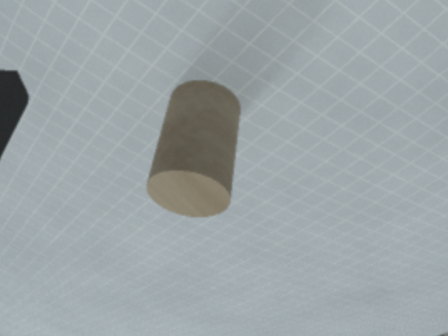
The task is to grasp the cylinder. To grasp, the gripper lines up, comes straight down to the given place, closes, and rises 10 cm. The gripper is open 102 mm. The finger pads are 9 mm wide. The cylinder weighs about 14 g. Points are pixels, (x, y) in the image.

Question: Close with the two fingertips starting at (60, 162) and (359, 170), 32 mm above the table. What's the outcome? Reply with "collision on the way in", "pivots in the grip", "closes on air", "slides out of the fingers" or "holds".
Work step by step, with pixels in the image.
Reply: Way in: clear.
The fingers overlap it by 9 mm from their tips.
Width at the pads: 26 mm
Once gripped, the pads press on it head-on.
Weight: about 14 g
Center of mass: (196, 147), 1 mm horizontally from the middle of where it's gripped
The pads can hold that.
Answer: holds
